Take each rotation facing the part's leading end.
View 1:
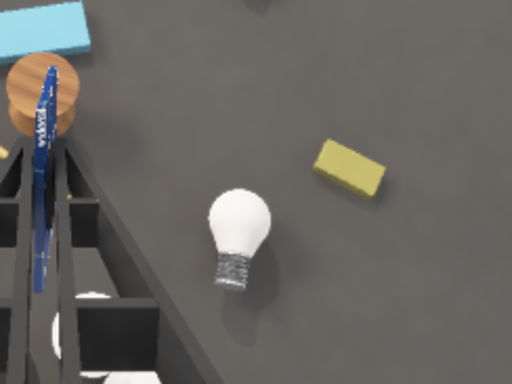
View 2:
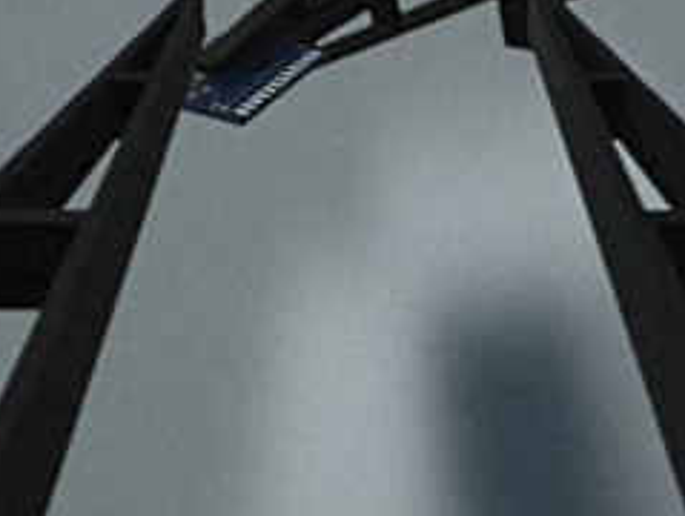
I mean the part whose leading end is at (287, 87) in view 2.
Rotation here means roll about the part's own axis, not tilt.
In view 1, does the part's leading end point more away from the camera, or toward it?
Away
